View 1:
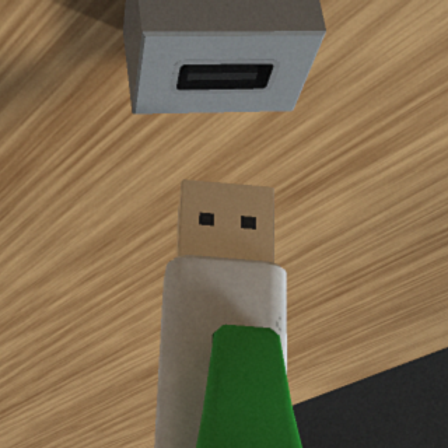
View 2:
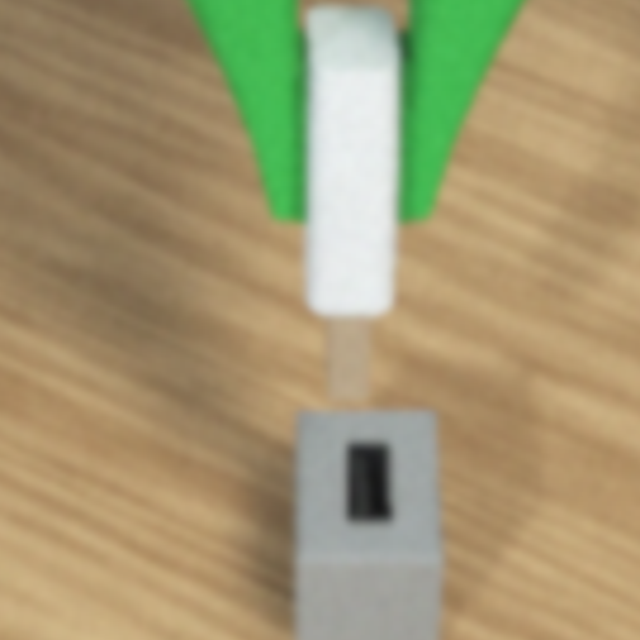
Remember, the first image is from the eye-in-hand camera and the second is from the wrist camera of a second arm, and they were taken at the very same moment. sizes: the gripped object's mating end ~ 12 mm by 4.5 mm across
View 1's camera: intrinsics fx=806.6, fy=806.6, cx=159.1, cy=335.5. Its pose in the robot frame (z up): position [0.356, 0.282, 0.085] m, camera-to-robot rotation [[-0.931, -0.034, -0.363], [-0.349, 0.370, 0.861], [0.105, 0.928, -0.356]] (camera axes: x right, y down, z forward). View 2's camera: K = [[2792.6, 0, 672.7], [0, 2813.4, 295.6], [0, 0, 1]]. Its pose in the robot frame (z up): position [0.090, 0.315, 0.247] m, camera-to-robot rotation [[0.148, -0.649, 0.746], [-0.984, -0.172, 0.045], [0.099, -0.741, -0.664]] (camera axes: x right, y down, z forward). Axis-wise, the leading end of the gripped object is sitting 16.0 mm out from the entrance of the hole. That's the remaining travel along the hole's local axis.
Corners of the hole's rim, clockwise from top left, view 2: [344, 442], [390, 442], [392, 523], [346, 523]
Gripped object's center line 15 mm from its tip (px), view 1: [223, 295]

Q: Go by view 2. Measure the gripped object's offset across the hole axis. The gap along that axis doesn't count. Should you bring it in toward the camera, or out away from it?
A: In toward the camera

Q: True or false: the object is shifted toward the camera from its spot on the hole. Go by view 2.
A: False
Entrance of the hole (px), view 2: [368, 482]

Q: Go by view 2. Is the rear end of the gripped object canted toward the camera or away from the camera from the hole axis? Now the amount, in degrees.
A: Away, 9 degrees
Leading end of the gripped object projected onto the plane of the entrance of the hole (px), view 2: [343, 472]
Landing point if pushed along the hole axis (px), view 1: [210, 90]
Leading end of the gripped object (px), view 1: [225, 191]
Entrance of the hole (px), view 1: [224, 76]
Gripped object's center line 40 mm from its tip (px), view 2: [352, 50]
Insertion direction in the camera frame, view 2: [-0.10, 0.74, 0.66]
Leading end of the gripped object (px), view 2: [346, 371]
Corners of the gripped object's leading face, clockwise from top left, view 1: [181, 177], [274, 186], [267, 204], [178, 196]
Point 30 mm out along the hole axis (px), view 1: [257, 277]

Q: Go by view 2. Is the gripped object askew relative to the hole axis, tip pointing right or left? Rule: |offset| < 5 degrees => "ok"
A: ok

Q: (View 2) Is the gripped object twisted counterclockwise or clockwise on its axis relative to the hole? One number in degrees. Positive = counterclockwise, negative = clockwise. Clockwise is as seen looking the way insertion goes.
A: +2

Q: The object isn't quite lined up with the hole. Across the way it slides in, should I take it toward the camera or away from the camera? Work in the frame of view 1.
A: toward

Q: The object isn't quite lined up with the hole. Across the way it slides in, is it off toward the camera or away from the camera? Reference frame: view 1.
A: away
